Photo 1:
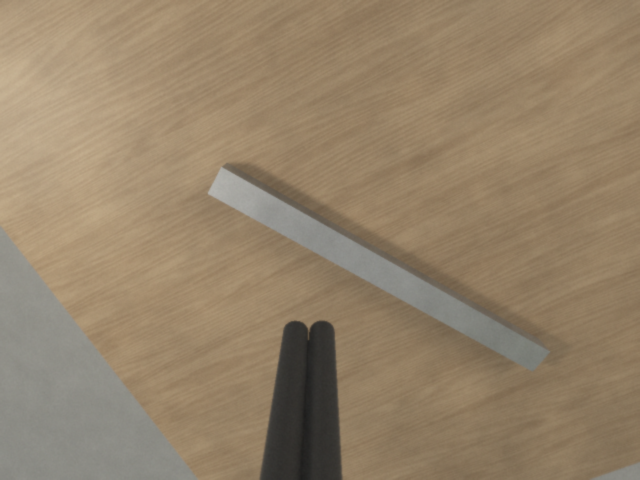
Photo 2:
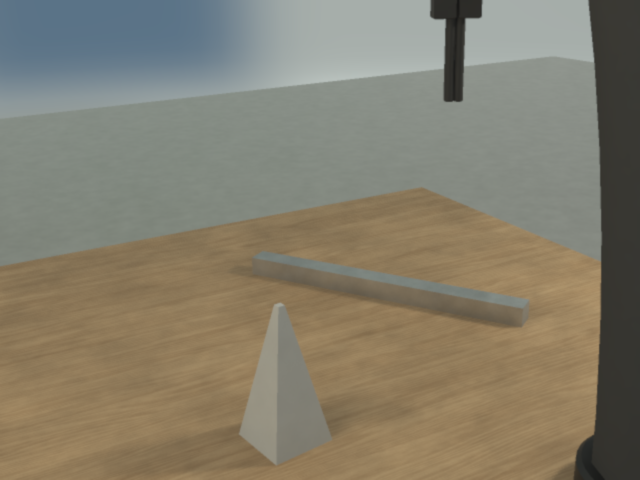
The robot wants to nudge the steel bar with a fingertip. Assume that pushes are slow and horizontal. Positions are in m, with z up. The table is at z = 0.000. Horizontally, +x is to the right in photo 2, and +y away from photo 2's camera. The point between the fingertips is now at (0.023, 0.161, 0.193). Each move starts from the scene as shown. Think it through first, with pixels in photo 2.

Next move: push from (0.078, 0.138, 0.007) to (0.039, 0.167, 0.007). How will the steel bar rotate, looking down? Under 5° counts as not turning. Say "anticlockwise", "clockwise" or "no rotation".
Center of mass: (380, 285)
Path: (514, 323) to (464, 309)
The line of the push goes through the center of mass.
That leaves almost no lever to turn it.
Answer: no rotation

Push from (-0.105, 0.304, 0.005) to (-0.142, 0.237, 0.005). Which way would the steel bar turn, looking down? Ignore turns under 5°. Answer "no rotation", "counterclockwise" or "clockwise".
Center of mass: (380, 285)
Path: (303, 258) to (263, 284)
Looking along the push, its line passes 0.106 m right of the center of mass.
Pushing on the right turns it counterclockwise.
Answer: counterclockwise

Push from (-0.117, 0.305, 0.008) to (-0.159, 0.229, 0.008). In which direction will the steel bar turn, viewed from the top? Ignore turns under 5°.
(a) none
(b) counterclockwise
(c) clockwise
Center of mass: (380, 285)
Path: (292, 255) to (245, 285)
Looking along the push, its line passes 0.117 m right of the center of mass.
Pushing on the right turns it counterclockwise.
Answer: b

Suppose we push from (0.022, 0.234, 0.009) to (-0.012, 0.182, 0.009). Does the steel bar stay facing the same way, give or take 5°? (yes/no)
Center of mass: (380, 285)
Path: (434, 278) to (404, 301)
Looking along the push, its line passes 0.036 m left of the center of mass.
Pushing on the left turns it clockwise.
Answer: no
